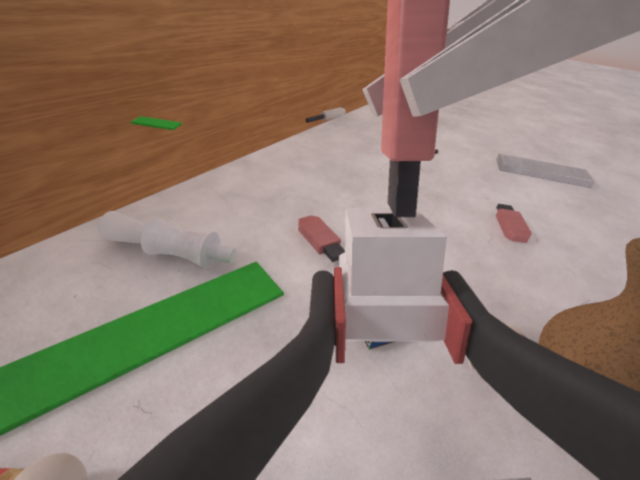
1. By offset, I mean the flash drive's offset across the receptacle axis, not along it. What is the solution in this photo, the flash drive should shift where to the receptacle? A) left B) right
A

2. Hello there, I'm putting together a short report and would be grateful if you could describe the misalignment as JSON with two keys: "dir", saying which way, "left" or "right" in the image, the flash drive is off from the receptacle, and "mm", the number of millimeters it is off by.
{"dir": "right", "mm": 3}

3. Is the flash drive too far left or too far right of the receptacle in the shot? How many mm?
Right, 3 mm

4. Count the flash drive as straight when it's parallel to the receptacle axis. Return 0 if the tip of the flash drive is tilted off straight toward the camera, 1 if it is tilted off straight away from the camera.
1

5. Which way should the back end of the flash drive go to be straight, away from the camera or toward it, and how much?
Away from the camera, 2 degrees.

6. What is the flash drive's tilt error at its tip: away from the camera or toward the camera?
The tip is off by 2° away from the camera.
